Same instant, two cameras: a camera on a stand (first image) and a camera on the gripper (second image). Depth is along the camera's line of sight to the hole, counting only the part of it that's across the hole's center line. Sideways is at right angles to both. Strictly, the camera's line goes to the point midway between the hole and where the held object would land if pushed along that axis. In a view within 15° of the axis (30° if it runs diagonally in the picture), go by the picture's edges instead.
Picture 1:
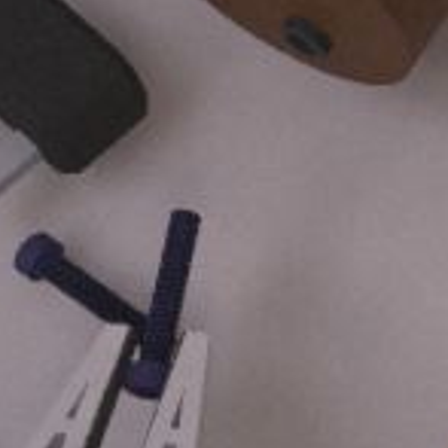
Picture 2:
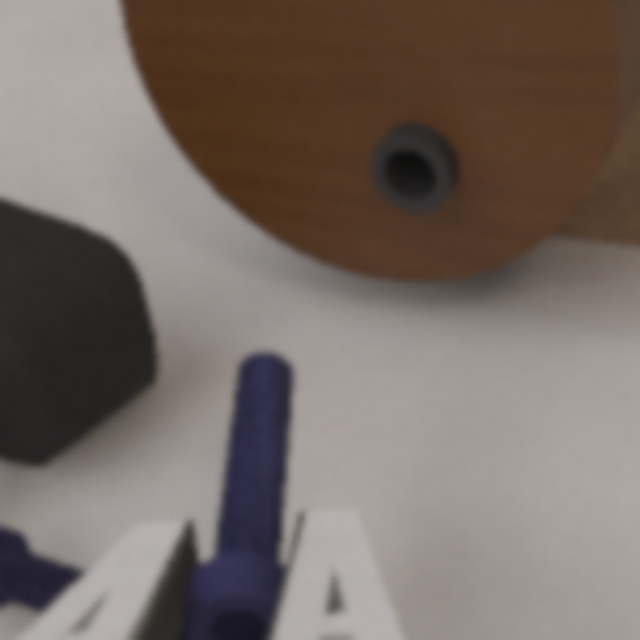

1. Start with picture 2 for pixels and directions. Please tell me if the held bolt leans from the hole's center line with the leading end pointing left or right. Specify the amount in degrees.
Left, 17.6 degrees
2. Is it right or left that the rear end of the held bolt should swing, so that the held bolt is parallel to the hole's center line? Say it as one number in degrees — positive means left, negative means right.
+17.6
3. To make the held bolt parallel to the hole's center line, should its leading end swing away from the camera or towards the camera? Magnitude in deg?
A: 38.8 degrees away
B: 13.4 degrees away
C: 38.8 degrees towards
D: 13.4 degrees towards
D
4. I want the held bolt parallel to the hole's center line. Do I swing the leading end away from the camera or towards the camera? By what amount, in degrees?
Towards, 13.4 degrees
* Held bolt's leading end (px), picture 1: (186, 215)
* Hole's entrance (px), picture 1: (301, 44)
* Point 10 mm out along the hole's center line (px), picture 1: (273, 84)
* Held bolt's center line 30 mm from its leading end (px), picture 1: (154, 362)
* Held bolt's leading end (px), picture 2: (266, 373)
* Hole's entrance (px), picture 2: (410, 174)
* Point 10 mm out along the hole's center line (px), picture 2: (379, 215)
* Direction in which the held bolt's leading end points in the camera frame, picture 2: [-0.04, -0.66, 0.75]
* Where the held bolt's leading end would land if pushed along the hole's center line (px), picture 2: (412, 179)
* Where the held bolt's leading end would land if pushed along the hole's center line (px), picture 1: (303, 46)
